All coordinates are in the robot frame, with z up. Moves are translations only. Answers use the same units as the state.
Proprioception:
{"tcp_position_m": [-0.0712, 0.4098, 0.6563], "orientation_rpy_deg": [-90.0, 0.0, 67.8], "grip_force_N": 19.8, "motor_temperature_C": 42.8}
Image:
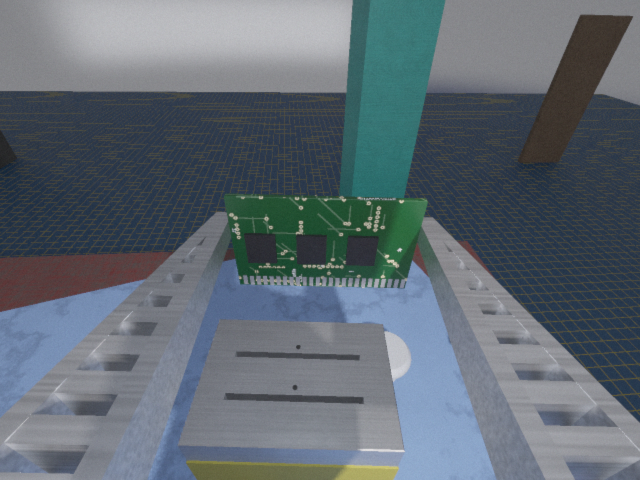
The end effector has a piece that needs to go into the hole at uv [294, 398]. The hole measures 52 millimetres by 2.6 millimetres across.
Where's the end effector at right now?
[-0.0712, 0.4098, 0.6563]
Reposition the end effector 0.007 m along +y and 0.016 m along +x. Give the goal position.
[-0.0552, 0.4168, 0.6563]
